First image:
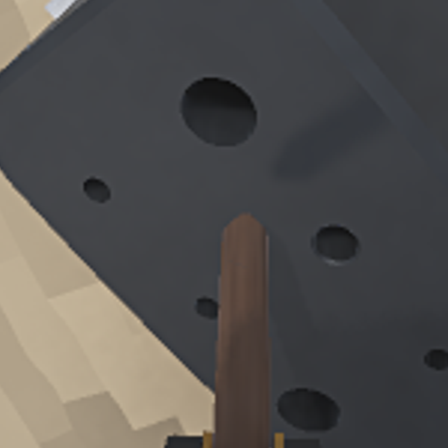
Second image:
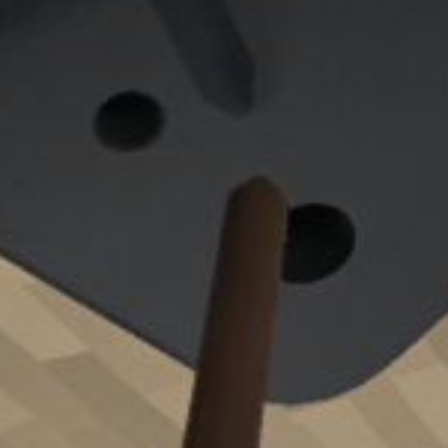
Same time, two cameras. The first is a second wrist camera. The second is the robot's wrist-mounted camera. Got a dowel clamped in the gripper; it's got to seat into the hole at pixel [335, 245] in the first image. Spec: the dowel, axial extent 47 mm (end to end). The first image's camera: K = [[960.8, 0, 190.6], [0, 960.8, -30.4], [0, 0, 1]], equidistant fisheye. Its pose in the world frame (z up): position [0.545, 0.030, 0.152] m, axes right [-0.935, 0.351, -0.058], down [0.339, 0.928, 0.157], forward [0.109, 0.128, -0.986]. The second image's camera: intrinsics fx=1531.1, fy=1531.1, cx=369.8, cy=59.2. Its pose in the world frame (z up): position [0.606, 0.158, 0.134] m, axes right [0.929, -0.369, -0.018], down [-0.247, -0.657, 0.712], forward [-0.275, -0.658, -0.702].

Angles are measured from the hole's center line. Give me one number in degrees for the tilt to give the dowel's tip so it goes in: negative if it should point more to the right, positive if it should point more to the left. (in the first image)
-15.8°
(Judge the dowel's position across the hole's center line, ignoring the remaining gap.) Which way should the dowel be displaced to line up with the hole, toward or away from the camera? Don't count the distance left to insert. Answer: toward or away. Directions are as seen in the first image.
away
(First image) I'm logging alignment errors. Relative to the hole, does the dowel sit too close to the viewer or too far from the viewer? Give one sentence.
It sits too close to the viewer.
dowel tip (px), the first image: (245, 219)
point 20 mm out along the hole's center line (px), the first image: (294, 363)
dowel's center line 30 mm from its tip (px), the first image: (241, 430)
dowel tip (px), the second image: (260, 185)
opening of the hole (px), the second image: (129, 121)
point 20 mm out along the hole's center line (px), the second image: (163, 271)
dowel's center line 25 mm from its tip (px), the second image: (228, 393)
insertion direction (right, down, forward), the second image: [-0.25, -0.50, 0.83]
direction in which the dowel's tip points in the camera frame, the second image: [0.02, -0.50, 0.87]
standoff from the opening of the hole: 4.6 mm
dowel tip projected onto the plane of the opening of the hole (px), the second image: (249, 154)
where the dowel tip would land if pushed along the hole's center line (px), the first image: (256, 196)
